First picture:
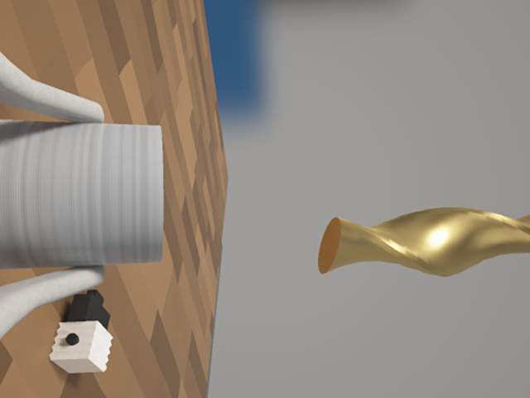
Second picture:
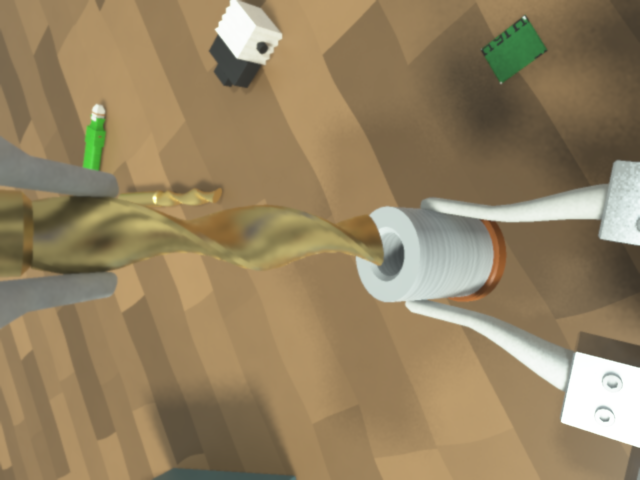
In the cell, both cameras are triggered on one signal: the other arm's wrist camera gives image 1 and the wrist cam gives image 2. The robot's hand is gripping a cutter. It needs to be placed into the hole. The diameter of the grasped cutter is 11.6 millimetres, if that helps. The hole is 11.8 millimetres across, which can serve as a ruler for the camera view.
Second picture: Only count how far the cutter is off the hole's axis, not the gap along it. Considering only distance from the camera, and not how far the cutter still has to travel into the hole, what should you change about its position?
Move it farther from the camera
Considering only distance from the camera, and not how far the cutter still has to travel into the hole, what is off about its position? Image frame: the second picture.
It is too close to the camera
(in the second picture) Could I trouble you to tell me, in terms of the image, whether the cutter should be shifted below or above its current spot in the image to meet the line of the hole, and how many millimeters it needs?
Below, 3.4 mm
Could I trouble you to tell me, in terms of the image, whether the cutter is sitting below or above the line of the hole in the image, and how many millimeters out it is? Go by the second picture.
Above, 3.4 mm
